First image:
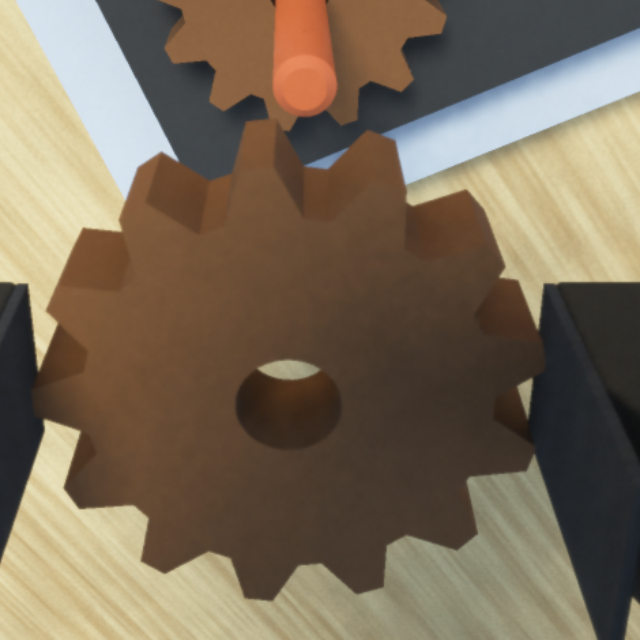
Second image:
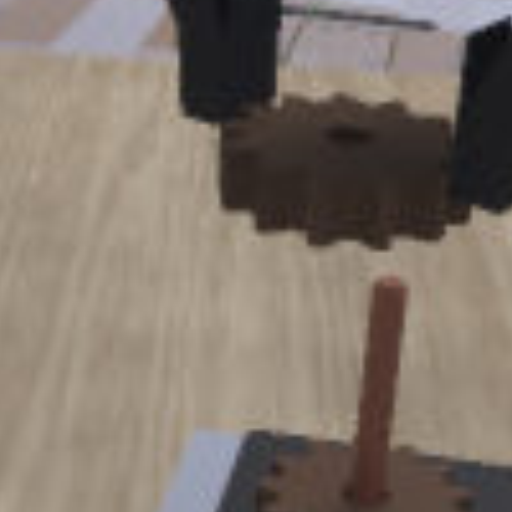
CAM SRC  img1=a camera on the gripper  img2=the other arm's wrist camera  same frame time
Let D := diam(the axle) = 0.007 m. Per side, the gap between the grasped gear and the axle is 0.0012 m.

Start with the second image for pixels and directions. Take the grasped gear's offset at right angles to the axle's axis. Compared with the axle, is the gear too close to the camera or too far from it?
Too close
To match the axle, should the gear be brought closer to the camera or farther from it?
Farther
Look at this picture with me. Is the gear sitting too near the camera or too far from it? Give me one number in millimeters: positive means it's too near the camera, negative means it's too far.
+15.0 mm
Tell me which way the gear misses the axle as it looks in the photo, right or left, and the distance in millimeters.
Left, 10.0 millimeters
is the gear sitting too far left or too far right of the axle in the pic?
too far left
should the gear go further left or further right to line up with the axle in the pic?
further right
